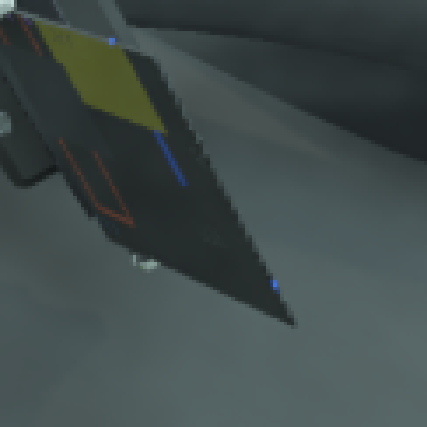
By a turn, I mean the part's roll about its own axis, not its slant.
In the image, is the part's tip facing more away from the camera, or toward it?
Toward

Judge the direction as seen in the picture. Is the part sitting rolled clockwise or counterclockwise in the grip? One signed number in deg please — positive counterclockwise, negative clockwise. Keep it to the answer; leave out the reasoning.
-2
